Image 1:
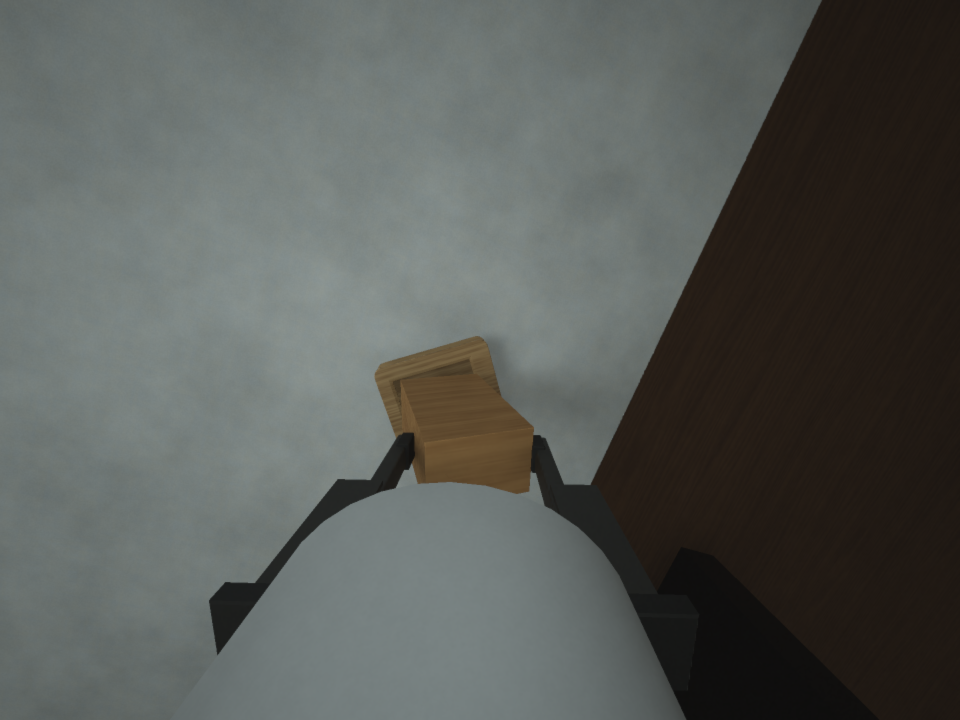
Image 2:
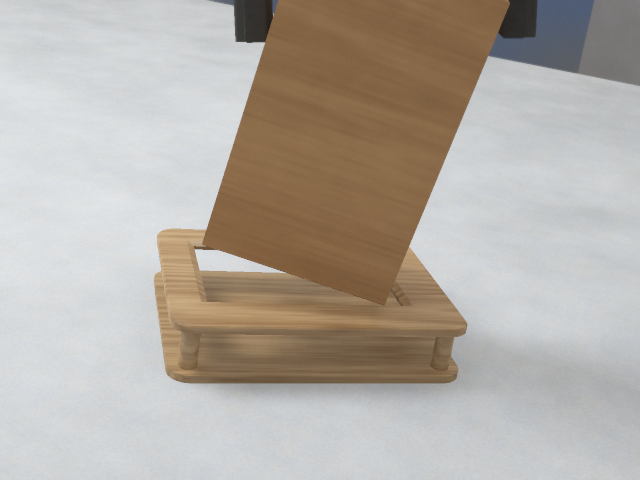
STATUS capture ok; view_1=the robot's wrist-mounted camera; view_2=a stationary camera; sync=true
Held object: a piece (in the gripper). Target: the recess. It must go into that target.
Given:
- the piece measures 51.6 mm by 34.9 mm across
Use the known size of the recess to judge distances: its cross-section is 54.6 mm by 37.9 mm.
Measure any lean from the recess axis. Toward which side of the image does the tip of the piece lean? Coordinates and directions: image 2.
Left
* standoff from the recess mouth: 7.7 mm

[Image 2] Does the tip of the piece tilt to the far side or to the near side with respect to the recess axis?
far side

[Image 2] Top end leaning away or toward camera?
toward
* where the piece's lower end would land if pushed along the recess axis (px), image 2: (296, 273)
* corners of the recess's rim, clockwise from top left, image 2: (194, 242), (368, 249), (404, 302), (207, 298)
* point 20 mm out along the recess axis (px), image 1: (439, 405)

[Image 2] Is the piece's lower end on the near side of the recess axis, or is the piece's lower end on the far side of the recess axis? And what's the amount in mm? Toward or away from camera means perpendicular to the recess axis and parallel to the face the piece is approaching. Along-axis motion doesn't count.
near side, 1.2 mm
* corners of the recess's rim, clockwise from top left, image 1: (392, 381), (469, 359), (483, 408), (409, 431)
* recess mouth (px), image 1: (439, 395)
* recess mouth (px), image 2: (295, 271)
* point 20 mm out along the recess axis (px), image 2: (303, 206)
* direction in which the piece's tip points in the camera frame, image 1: [-0.33, -0.26, 0.91]
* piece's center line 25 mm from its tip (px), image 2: (327, 170)

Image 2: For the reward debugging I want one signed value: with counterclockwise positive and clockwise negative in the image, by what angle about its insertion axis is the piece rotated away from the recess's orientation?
-16°

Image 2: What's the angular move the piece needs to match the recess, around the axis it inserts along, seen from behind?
16 degrees counterclockwise
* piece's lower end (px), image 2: (299, 249)
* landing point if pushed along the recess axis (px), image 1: (439, 397)
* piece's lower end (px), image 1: (440, 400)

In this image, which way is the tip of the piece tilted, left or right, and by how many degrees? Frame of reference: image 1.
Left, 11 degrees

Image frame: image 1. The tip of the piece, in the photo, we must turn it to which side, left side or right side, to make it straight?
right
